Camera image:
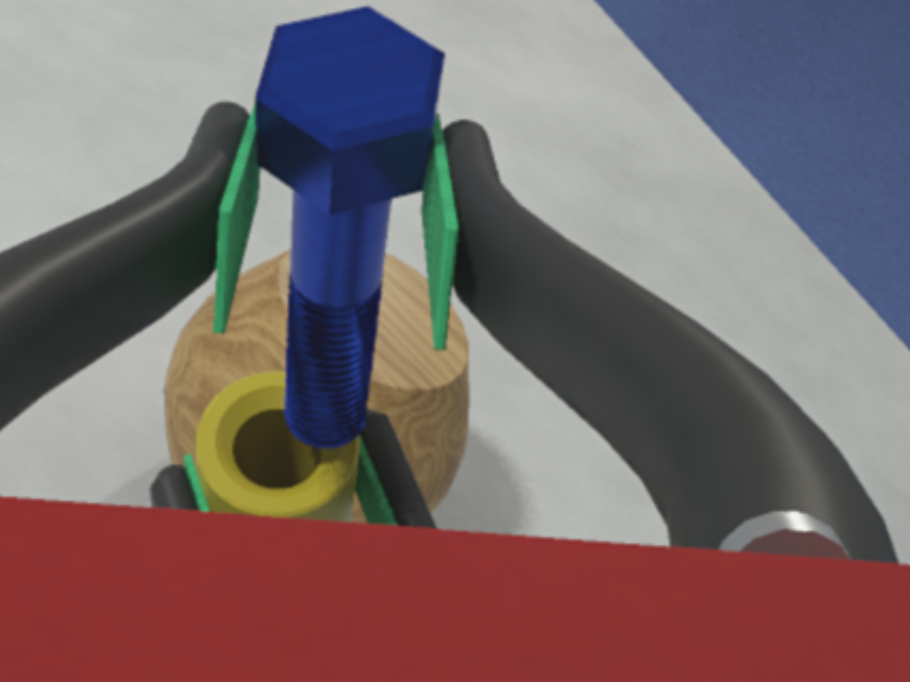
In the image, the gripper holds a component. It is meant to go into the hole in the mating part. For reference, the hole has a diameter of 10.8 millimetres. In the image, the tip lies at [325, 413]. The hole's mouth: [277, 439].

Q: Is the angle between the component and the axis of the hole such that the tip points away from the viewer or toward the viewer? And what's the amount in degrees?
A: 0.0 degrees

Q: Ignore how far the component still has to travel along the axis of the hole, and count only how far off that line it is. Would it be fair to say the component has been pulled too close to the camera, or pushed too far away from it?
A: pushed

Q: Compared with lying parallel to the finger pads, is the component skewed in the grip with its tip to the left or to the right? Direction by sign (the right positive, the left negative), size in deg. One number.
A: 0.0

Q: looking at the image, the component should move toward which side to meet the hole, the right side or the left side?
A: the left side

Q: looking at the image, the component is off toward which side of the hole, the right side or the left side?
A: the right side

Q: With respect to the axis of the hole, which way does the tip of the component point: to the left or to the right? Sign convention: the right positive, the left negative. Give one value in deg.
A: 0.0

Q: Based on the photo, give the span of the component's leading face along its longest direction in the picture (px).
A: 81 px

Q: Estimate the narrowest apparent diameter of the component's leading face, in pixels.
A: 71 px

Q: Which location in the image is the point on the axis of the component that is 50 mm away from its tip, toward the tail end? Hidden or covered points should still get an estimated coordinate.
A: [346, 138]

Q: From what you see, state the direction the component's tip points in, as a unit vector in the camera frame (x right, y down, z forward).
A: [-0.05, 0.65, 0.76]

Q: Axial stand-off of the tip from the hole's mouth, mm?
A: 2.1 mm

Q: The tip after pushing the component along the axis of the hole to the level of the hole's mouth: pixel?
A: [324, 422]
